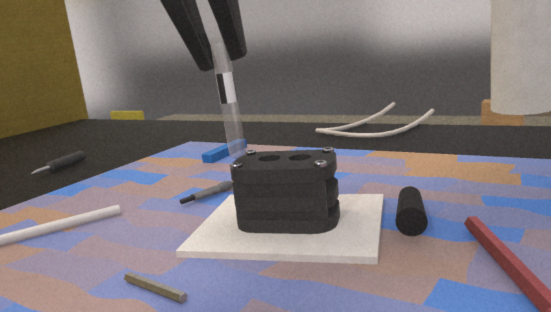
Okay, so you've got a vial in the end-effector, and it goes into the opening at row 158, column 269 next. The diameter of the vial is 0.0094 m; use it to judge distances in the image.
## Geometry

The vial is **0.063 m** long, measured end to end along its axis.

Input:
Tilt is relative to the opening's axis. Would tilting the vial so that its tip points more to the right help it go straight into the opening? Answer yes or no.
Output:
no

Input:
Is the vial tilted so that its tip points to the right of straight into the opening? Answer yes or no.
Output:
yes

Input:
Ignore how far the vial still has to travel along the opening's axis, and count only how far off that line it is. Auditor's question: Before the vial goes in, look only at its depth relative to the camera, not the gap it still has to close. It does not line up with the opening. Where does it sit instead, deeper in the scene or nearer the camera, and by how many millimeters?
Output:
Nearer the camera, 3.9 mm

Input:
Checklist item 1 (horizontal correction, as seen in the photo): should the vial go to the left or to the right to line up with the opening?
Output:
Right
